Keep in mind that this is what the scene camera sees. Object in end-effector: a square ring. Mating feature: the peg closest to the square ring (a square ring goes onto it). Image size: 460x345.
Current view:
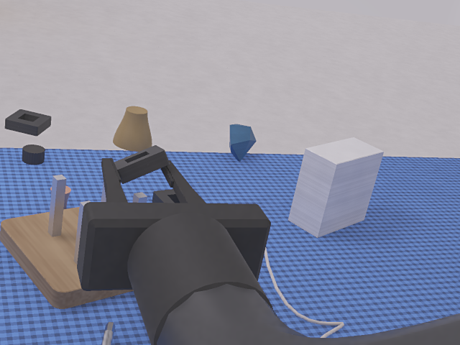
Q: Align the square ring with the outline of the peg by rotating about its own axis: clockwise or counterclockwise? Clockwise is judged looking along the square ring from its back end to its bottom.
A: counterclockwise

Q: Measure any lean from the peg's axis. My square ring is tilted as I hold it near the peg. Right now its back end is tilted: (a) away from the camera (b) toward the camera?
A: a

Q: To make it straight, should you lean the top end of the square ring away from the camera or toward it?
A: toward

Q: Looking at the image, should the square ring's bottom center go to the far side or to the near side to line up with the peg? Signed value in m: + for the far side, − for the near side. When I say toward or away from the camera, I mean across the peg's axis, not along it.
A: -0.0046
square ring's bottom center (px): (142, 170)
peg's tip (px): (140, 195)
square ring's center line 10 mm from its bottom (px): (137, 159)
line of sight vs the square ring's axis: 79 degrees
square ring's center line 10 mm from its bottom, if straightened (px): (144, 159)
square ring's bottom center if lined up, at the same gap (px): (143, 173)
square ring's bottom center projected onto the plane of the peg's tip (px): (139, 192)
